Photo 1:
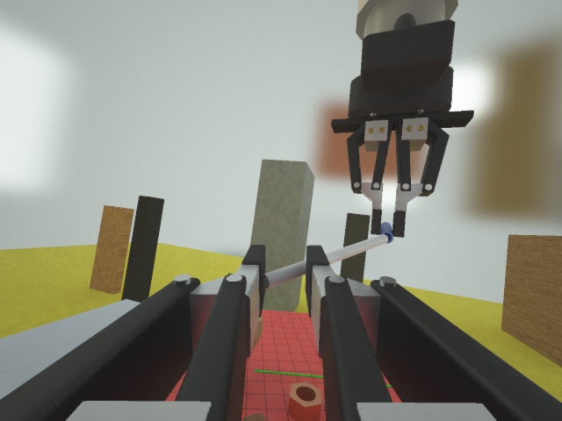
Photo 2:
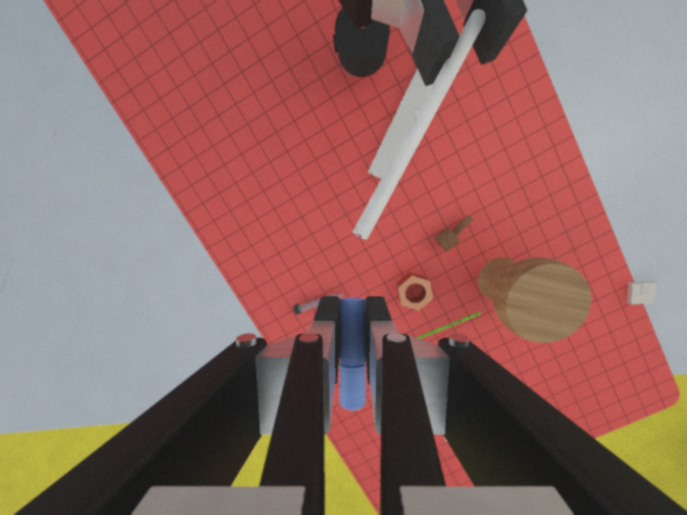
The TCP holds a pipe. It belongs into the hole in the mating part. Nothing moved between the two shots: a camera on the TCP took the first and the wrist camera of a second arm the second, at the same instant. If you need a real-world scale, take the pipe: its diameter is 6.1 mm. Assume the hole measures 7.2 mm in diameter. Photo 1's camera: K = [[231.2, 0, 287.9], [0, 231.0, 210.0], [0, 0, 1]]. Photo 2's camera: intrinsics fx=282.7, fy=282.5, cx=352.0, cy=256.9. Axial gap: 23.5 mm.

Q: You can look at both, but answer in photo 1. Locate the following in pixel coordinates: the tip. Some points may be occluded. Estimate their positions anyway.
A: [383, 238]
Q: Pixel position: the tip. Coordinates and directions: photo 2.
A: [359, 235]
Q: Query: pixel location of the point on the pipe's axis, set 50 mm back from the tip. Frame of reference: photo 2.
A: [422, 120]
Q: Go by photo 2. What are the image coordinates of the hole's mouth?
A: [352, 298]
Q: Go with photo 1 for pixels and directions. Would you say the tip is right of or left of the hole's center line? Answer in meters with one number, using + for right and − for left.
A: -0.0026
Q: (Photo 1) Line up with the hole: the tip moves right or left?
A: Right
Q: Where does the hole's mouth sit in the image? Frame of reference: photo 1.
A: [386, 237]
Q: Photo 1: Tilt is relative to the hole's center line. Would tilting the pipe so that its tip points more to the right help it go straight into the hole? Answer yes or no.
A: no
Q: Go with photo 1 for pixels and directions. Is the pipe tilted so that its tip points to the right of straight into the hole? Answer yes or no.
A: yes
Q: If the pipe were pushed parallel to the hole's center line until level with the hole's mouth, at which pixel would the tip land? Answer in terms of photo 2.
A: [359, 299]
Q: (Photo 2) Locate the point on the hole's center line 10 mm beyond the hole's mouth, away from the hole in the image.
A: [352, 272]
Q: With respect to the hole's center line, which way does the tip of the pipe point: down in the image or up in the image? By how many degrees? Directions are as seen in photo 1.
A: 0°
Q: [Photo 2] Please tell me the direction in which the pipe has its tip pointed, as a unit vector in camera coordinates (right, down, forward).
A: [-0.48, 0.88, -0.07]
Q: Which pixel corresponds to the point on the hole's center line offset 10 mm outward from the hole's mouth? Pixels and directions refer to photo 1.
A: [387, 240]
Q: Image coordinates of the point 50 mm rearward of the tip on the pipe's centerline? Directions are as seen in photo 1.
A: [338, 255]
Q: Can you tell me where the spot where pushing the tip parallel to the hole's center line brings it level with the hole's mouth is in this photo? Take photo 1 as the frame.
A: [383, 230]
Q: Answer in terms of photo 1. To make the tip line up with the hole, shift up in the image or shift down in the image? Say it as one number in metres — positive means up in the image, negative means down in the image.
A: -0.0051
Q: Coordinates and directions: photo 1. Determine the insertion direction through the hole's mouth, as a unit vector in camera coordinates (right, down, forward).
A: [0.36, -0.15, 0.92]
